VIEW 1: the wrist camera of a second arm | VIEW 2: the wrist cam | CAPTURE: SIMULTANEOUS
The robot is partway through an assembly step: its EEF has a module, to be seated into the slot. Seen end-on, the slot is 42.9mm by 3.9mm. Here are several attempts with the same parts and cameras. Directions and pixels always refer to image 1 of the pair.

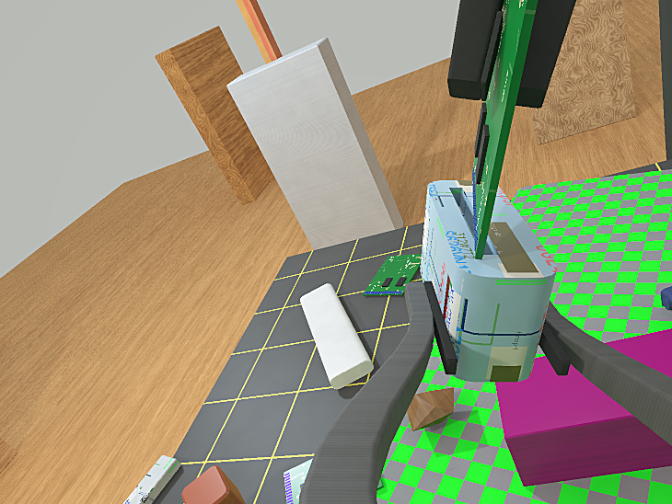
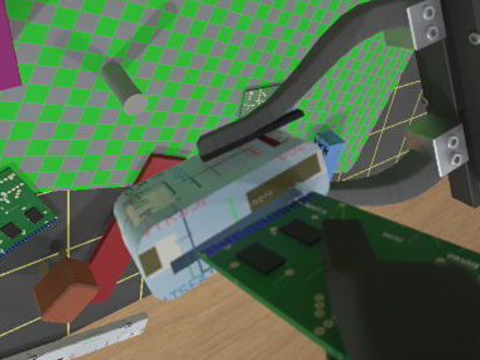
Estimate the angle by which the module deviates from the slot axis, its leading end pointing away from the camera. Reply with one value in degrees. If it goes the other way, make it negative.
9

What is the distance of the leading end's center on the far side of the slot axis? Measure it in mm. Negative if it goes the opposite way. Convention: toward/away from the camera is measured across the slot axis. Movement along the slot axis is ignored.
-4.2
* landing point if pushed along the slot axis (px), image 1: (474, 223)

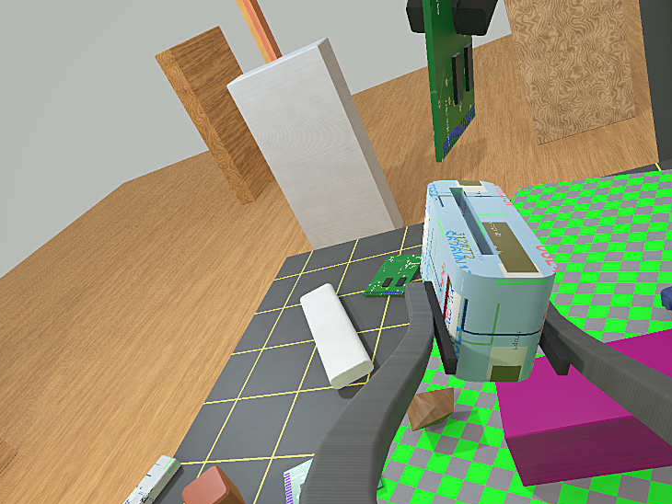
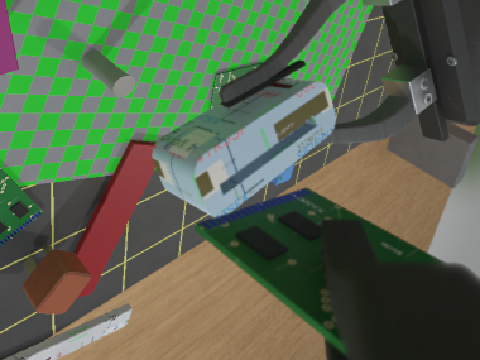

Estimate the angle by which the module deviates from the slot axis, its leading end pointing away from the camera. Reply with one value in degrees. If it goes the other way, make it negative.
3

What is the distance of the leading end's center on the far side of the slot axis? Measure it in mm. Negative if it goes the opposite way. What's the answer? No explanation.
19.3
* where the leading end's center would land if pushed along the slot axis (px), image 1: (451, 189)

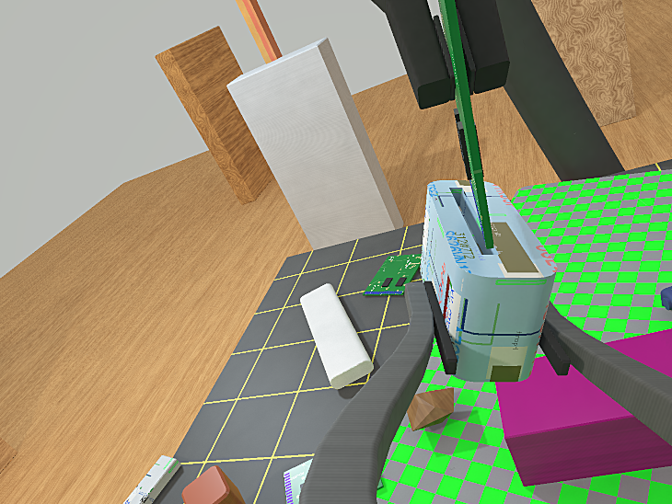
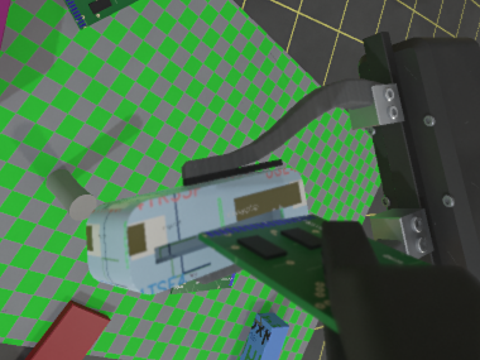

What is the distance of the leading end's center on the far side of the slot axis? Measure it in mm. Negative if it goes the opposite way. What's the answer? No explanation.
-7.8
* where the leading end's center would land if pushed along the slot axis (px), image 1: (477, 229)
